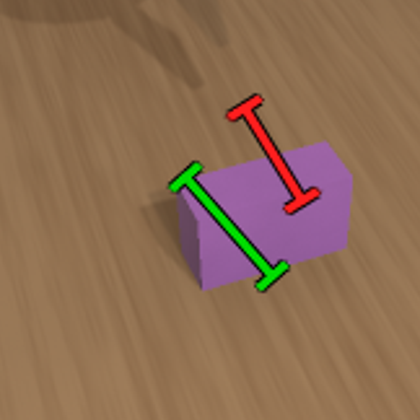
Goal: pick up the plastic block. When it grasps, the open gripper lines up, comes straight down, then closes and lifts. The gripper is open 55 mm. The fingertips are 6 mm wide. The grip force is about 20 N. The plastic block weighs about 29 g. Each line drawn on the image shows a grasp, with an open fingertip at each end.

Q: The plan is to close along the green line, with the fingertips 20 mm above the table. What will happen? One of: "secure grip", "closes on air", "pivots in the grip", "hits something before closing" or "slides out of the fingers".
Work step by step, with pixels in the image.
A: Open fingertips: [185, 177] and [272, 276]
Way in: clear.
The fingers overlap it by 10 mm from their tips.
Width at the pads: 20 mm
Once gripped, the pads press on it head-on.
Weight: about 29 g
Center of mass: [264, 216], 16 mm horizontally from the middle of where it's gripped
The pads can hold that.
Answer: secure grip
